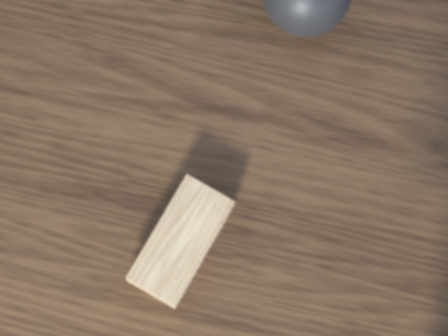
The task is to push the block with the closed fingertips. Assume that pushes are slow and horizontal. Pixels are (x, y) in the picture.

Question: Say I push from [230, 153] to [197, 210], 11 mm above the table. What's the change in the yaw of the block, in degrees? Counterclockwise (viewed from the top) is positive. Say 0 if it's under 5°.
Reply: 0
